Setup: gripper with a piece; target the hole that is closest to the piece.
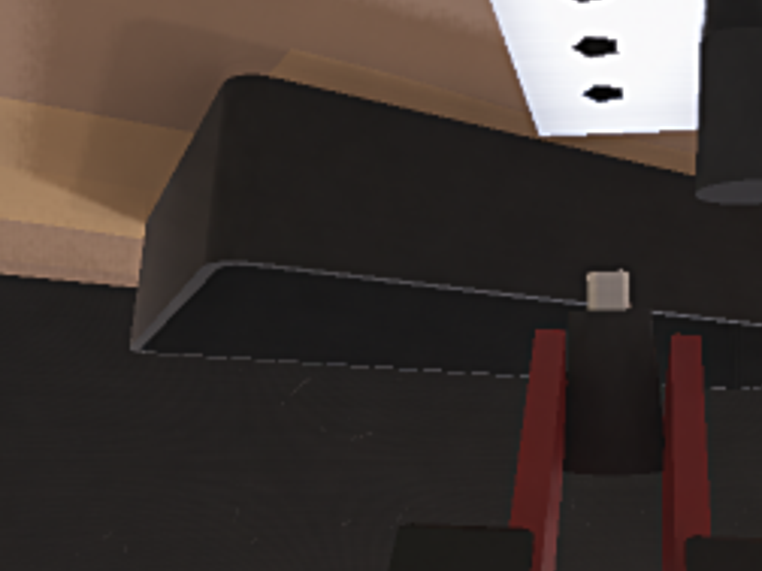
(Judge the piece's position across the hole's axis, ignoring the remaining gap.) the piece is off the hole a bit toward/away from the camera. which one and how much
toward, 4.0 mm
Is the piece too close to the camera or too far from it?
Too close
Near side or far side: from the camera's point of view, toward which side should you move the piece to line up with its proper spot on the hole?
Far side
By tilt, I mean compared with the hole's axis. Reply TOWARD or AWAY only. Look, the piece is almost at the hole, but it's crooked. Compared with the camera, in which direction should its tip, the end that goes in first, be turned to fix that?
AWAY
